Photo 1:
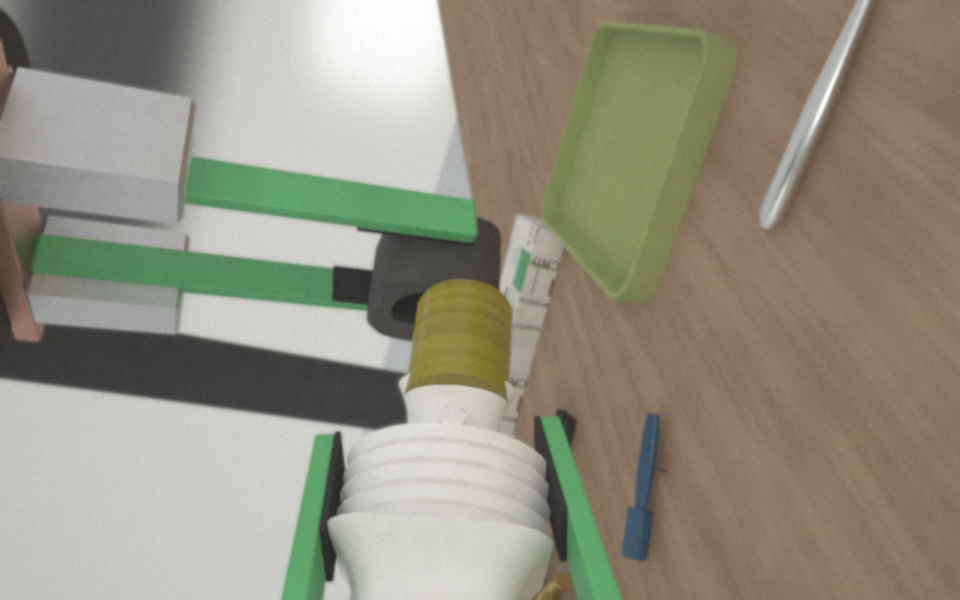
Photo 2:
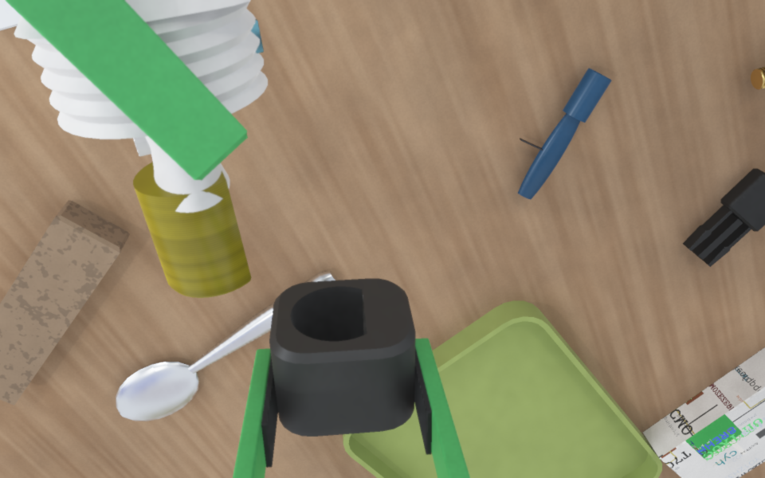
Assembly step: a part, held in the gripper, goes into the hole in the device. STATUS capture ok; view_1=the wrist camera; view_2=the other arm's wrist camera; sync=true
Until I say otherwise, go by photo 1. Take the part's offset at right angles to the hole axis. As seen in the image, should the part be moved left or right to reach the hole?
Left
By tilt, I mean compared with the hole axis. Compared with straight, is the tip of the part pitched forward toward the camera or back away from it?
The tip is pitched back away from the camera.
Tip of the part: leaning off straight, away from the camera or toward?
Away
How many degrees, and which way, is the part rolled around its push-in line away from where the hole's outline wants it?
18° counterclockwise.
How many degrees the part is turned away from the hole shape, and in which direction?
18° counterclockwise
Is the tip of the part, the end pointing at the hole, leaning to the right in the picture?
Yes
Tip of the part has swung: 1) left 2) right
2
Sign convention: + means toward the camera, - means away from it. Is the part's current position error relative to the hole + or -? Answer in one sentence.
The error is +.
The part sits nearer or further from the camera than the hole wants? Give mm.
Nearer, 23.5 mm.
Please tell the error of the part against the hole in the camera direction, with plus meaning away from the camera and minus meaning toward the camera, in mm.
-23.5 mm
